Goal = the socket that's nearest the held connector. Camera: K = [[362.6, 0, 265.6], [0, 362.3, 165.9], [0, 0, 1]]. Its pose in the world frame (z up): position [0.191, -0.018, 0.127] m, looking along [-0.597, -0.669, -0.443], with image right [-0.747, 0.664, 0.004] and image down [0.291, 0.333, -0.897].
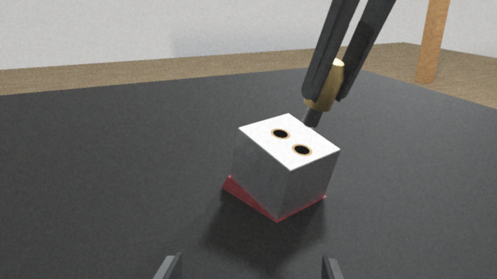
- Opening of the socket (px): x=302, y=149
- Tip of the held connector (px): x=308, y=125
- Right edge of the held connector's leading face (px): x=314, y=127
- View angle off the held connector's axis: 62.3°
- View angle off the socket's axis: 57.3°
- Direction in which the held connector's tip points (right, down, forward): [-0.27, 0.76, 0.59]
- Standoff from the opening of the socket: 15.4 mm
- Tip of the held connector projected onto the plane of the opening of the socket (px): x=302, y=147
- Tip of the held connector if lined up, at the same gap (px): x=308, y=127

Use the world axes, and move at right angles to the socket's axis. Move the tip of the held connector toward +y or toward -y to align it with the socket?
+y

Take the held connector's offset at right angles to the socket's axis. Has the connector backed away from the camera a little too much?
Yes

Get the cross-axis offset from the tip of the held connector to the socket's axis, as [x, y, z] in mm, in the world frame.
[2.3, 1.8, -0.5]

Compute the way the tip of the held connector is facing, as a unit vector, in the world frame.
[0.07, -0.32, -0.95]

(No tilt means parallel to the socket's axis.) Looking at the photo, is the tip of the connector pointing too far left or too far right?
It's pointing too far left.
